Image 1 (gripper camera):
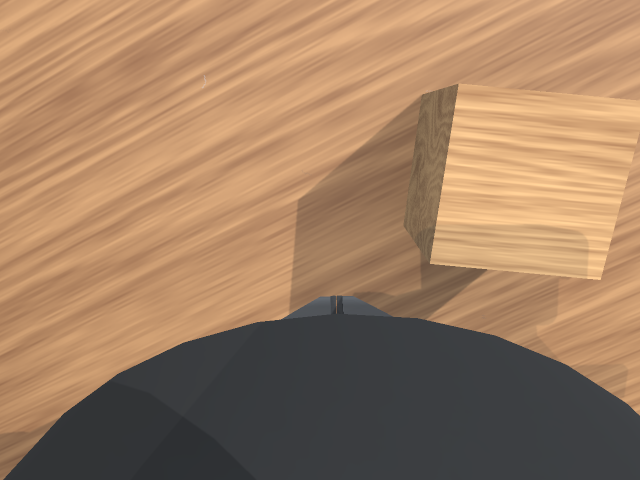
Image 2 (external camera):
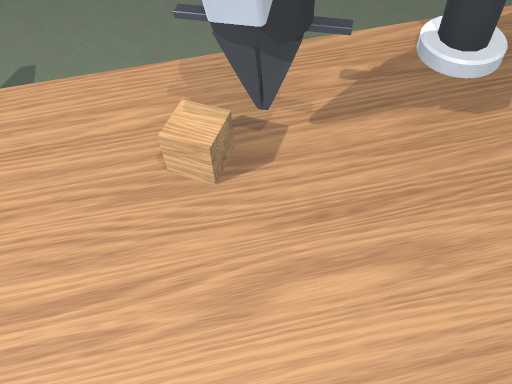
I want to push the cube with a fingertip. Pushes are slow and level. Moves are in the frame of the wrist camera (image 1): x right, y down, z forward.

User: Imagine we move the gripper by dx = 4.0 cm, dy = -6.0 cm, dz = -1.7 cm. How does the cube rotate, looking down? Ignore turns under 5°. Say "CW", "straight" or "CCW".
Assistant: CW

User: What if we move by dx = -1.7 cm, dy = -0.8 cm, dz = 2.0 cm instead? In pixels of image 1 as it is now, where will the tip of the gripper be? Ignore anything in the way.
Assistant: [284, 276]

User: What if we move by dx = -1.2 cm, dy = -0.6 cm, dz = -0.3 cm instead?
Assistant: [296, 290]

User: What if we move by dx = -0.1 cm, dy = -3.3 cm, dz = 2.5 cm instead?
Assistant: [330, 205]
